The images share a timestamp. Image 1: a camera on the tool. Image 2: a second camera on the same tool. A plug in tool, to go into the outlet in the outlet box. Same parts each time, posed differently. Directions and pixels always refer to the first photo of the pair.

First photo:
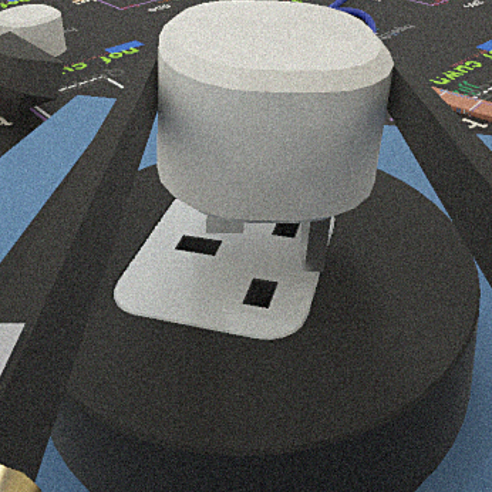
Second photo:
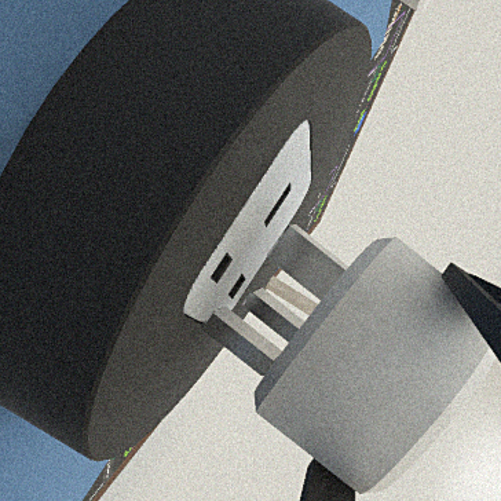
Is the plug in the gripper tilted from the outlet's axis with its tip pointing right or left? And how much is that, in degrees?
left, 6 degrees

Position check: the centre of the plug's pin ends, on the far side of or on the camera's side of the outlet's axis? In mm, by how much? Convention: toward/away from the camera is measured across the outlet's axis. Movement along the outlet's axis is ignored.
far side, 3.4 mm

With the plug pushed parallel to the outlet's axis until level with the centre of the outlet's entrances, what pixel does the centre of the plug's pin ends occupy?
(258, 238)

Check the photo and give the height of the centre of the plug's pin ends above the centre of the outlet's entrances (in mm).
2.7 mm

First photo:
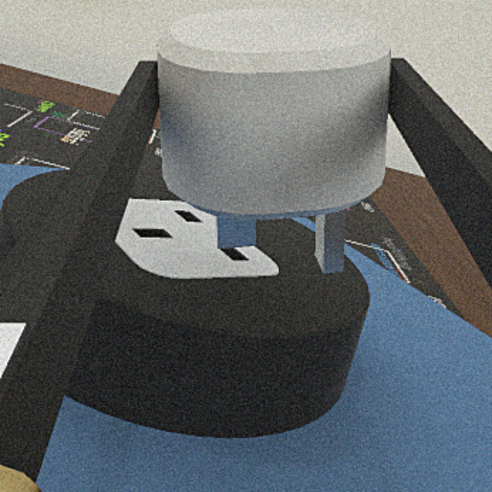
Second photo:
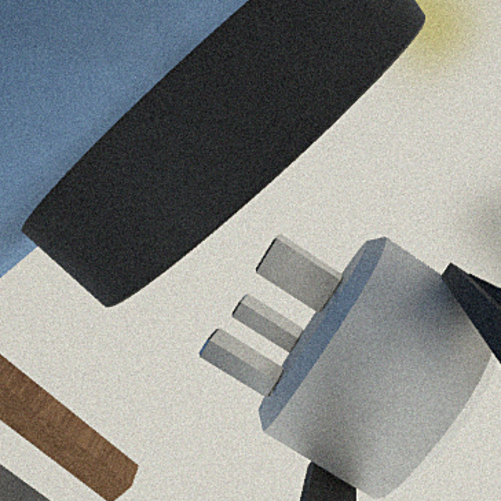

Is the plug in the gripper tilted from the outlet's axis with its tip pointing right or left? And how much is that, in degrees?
right, 15 degrees

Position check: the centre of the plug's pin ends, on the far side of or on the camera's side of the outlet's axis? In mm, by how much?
camera's side, 24.2 mm

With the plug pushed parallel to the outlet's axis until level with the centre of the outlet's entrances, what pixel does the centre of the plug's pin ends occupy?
(254, 298)

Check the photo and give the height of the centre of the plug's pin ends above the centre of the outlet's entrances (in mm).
13.0 mm

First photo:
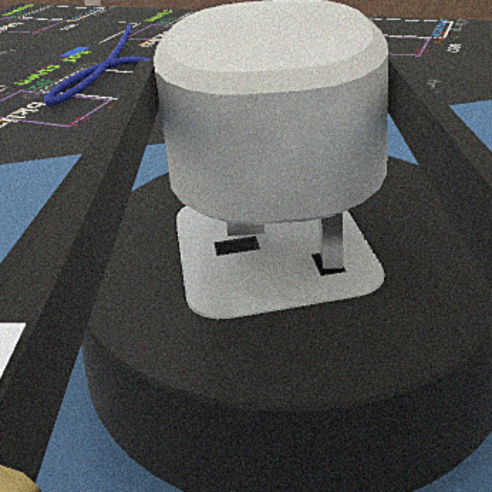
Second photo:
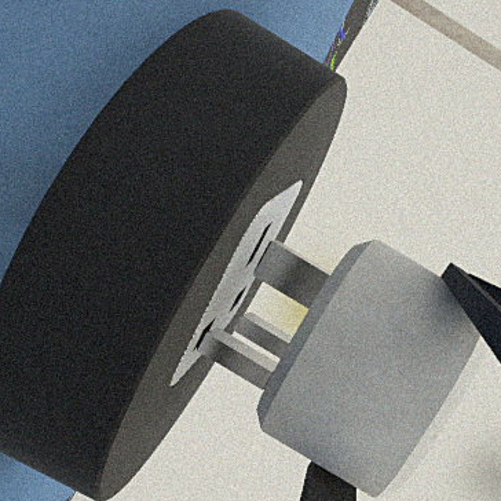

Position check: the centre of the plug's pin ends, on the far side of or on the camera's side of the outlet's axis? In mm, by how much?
far side, 2.0 mm

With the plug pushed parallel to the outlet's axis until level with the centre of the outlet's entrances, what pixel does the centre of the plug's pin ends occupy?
(281, 234)

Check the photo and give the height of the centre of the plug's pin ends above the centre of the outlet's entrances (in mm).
1.5 mm

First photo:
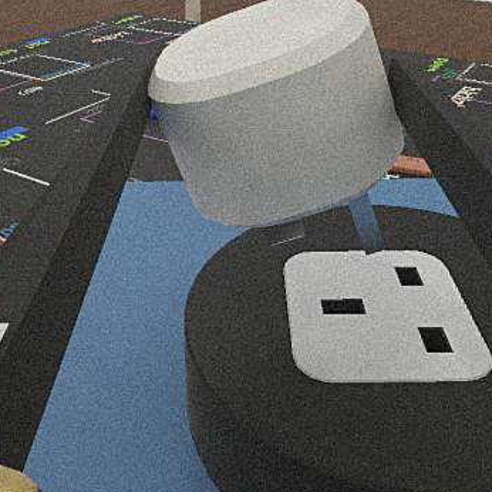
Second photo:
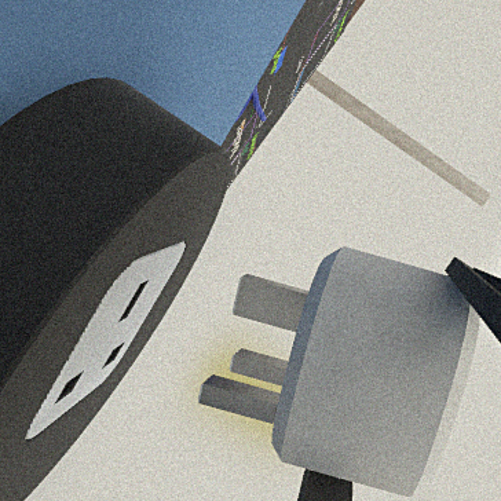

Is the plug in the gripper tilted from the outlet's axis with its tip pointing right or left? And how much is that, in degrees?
right, 17 degrees

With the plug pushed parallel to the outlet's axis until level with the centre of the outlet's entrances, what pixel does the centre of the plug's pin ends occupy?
(318, 302)

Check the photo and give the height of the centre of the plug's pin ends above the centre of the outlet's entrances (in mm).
18.5 mm

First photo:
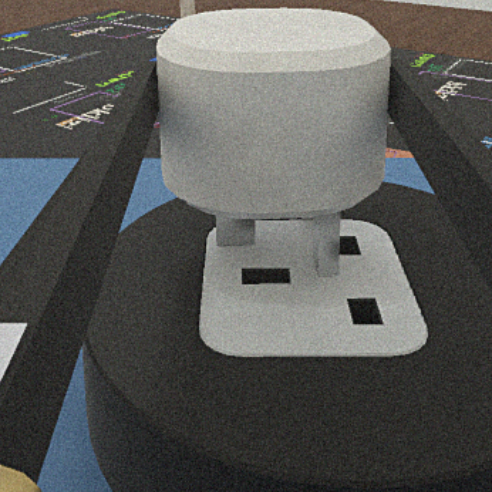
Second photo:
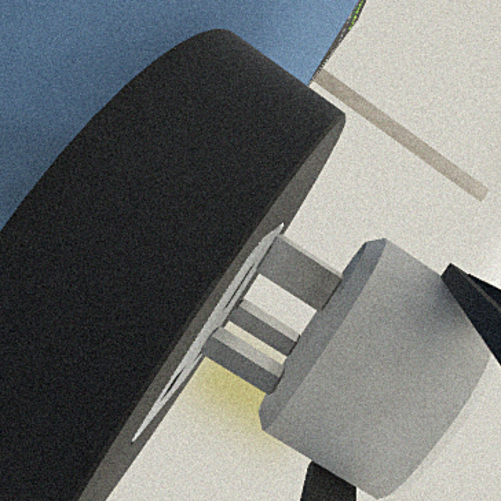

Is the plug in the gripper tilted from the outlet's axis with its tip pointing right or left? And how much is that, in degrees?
0 degrees

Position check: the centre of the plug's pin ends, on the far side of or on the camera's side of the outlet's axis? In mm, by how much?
far side, 12.0 mm

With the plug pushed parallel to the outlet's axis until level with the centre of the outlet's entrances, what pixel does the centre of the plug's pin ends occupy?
(271, 241)

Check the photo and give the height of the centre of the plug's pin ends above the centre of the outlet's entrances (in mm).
0.3 mm

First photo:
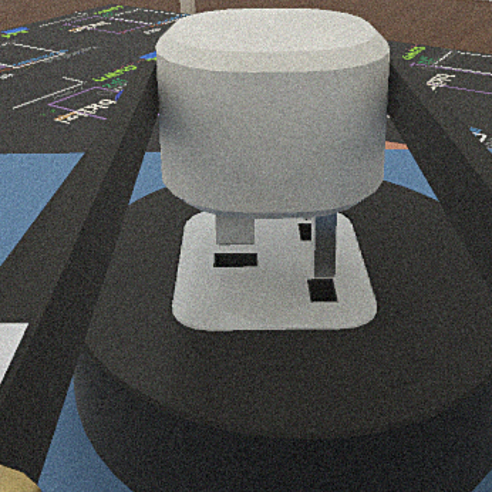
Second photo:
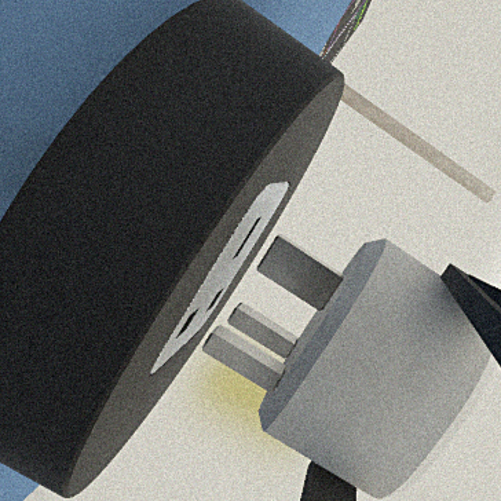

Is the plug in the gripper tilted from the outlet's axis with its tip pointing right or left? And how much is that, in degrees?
0 degrees

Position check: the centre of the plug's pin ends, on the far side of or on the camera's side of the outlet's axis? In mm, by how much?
0.0 mm

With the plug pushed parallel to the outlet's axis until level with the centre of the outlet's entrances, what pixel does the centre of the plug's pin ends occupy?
(271, 259)

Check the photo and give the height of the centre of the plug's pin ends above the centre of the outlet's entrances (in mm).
4.5 mm
